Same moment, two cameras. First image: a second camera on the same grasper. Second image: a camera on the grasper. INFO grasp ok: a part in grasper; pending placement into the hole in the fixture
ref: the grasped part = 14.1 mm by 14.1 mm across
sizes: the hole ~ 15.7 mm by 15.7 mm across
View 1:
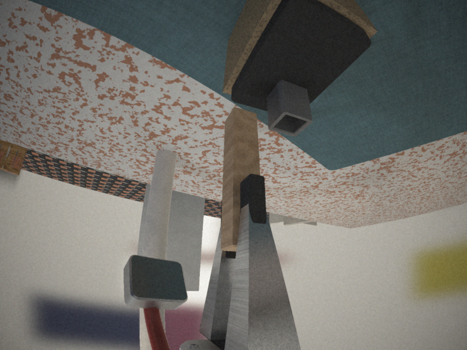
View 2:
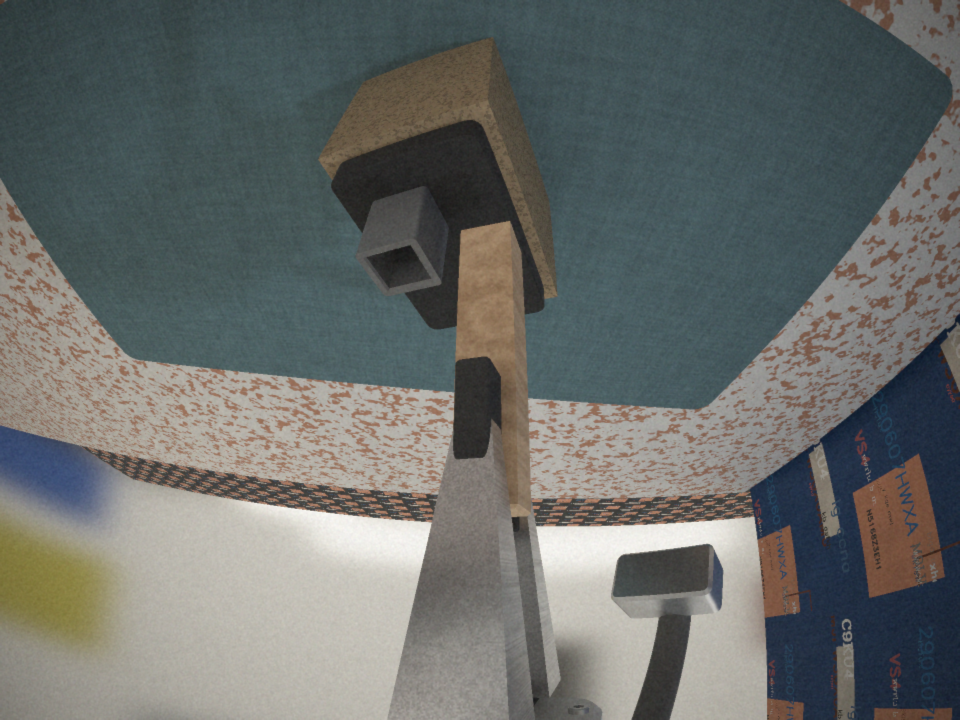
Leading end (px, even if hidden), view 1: (240, 116)
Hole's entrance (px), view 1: (290, 125)
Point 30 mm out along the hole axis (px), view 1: (293, 168)
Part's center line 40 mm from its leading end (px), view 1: (240, 177)
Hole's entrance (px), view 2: (398, 269)
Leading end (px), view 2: (492, 239)
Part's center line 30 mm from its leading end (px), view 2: (492, 328)
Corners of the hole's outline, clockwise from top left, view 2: (365, 258), (410, 246), (431, 280), (388, 289)
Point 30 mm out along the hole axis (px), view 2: (382, 347)
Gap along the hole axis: 1 mm
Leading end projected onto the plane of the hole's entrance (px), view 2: (492, 237)
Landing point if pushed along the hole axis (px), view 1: (240, 115)

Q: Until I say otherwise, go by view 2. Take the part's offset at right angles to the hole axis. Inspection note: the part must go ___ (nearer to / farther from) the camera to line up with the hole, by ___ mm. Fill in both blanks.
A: Farther from, 19 mm

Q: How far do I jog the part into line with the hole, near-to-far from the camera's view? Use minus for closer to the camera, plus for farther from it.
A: +19 mm

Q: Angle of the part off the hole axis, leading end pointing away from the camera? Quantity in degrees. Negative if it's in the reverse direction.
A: -5

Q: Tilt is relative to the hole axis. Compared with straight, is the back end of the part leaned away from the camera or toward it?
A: Away from the camera

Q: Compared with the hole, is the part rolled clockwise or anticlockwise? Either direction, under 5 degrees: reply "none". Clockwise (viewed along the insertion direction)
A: none

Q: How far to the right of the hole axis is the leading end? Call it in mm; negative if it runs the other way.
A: +27

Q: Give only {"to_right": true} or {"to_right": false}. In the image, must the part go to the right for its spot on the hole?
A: {"to_right": false}

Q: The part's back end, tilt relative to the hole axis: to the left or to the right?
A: Right

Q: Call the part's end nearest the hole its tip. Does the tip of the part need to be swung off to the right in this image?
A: Yes.
